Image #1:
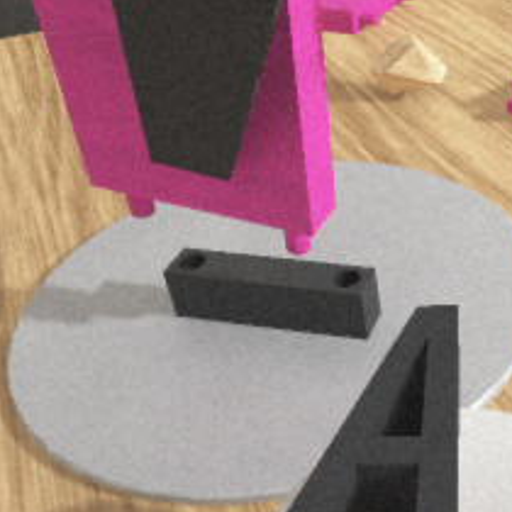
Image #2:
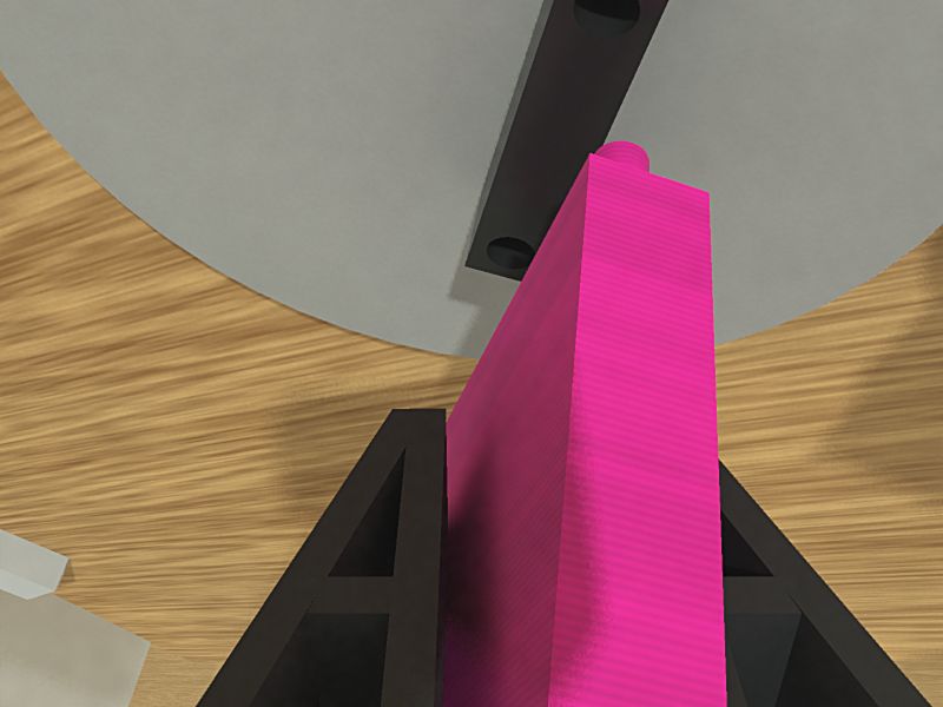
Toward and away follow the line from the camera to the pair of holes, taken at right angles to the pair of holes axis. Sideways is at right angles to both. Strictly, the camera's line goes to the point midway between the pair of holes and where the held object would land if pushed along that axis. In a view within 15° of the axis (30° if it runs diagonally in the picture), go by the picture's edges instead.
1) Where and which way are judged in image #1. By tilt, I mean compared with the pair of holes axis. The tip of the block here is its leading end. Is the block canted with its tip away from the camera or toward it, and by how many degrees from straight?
Tip away from the camera, 4.3°
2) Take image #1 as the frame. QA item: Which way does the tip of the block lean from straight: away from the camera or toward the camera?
The tip leans 4.3° away from the camera.
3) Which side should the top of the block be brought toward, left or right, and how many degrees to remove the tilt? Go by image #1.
Left, 3.2°
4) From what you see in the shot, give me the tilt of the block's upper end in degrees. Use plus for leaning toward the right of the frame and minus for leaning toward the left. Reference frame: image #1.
3.2°
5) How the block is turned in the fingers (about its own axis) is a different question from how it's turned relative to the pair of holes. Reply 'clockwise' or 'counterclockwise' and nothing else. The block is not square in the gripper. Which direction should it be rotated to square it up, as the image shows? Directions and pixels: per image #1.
counterclockwise
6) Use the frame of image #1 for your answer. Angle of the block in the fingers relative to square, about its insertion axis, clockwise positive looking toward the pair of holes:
+17.1°
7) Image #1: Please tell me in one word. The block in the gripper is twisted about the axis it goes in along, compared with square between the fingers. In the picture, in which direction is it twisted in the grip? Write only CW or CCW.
CW
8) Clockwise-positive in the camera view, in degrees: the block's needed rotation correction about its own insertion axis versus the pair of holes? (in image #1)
-4.6°
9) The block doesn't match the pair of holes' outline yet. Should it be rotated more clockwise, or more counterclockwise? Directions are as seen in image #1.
It should be rotated more counterclockwise.
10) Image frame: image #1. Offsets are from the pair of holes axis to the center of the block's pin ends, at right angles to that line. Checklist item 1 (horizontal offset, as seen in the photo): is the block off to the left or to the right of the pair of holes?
Left
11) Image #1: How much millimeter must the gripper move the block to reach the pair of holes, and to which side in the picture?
8.2 mm to the right
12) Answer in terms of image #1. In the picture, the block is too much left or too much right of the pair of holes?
Too much left
